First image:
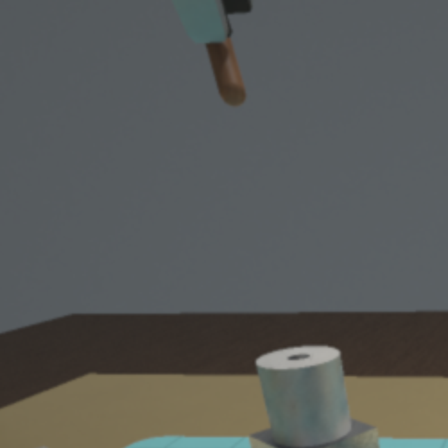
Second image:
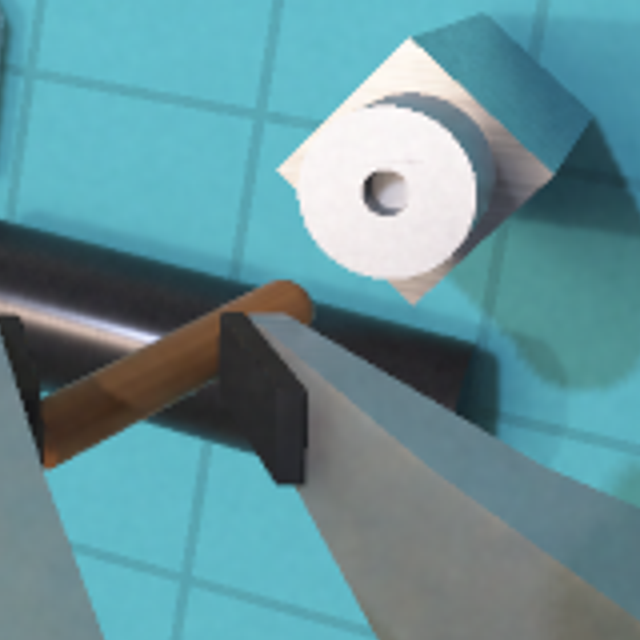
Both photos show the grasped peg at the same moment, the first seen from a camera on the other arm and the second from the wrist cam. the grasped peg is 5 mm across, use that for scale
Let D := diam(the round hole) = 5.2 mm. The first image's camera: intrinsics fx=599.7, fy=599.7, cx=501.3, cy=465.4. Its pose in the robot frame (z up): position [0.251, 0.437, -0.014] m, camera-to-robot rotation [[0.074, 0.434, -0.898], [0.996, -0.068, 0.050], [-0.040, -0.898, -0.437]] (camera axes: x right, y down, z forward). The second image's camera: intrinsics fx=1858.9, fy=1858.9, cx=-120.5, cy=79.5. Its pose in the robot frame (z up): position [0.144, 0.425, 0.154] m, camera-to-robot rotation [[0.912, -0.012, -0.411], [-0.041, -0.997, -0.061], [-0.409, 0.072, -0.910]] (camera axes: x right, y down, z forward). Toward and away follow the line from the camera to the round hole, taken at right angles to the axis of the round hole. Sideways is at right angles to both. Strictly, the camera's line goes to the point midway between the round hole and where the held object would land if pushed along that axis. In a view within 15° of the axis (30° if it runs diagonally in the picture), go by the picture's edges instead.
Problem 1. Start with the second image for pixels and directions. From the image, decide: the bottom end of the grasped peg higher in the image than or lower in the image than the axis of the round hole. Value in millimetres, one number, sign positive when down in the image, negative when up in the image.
+2

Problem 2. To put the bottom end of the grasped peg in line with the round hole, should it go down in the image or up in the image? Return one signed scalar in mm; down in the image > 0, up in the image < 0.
-2
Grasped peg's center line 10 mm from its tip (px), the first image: x=222, y=56
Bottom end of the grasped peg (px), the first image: x=235, y=103

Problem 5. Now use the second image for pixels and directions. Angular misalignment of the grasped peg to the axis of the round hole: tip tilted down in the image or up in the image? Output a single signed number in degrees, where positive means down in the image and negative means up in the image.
-14

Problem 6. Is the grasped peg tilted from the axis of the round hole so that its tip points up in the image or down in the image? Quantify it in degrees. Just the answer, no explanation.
Up, 14°
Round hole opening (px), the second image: x=385, y=192

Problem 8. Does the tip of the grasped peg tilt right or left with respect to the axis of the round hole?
Right
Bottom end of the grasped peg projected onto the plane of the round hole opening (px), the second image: x=398, y=214
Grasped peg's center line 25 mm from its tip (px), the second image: x=82, y=415
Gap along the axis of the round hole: 51 mm
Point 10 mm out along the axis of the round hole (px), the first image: x=290, y=313
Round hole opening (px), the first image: x=298, y=357
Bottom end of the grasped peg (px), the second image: x=302, y=299
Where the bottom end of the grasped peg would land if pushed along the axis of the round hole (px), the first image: x=287, y=359

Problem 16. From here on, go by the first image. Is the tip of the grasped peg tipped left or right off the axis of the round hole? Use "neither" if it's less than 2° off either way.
Right

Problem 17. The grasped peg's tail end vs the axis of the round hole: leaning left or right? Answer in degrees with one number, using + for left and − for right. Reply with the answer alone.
+4
